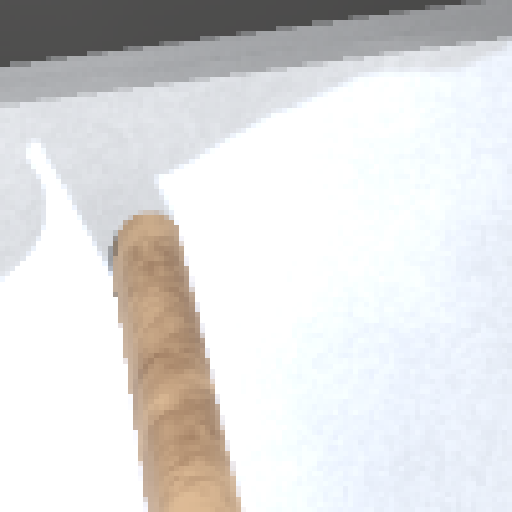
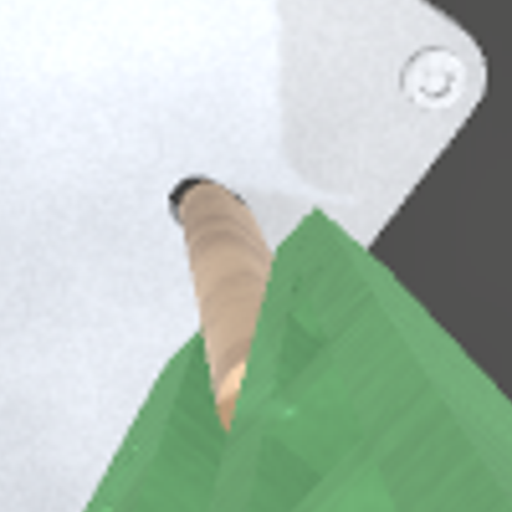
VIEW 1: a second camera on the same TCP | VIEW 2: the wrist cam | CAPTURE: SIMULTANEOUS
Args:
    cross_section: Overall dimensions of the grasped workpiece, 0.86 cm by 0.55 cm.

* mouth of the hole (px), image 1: (144, 264)
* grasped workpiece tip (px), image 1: (146, 257)
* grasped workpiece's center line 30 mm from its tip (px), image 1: (180, 441)
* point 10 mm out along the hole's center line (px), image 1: (173, 302)
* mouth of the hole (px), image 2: (209, 211)
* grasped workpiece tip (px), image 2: (218, 219)
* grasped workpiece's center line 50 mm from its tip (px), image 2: (251, 318)
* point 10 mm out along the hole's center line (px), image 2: (216, 247)
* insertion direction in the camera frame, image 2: [-0.10, -0.24, 0.97]
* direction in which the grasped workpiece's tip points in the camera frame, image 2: [-0.08, -0.04, 1.00]
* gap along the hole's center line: 0.0009 m
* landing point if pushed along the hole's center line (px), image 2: (217, 216)
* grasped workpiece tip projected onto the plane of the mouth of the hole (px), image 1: (143, 254)
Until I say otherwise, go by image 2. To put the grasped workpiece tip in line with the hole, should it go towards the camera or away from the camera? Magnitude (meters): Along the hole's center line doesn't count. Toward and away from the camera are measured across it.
towards, 0.0007 m
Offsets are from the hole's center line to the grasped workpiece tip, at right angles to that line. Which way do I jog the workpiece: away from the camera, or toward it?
toward
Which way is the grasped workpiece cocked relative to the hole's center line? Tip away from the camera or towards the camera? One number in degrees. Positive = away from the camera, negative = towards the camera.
11.7
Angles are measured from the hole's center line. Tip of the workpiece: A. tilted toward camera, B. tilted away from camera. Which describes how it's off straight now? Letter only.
B
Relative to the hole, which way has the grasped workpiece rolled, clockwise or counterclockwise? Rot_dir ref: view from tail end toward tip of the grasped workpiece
clockwise
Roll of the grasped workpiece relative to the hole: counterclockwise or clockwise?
clockwise
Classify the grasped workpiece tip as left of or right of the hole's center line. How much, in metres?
right, 0.0007 m
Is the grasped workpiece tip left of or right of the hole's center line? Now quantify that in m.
right, 0.0007 m
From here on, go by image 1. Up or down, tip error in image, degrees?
Up 8.8°
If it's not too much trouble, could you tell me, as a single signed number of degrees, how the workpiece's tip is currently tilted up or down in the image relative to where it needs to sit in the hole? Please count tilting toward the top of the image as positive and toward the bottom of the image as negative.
+8.8°
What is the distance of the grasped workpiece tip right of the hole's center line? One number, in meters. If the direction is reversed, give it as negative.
-0.0002
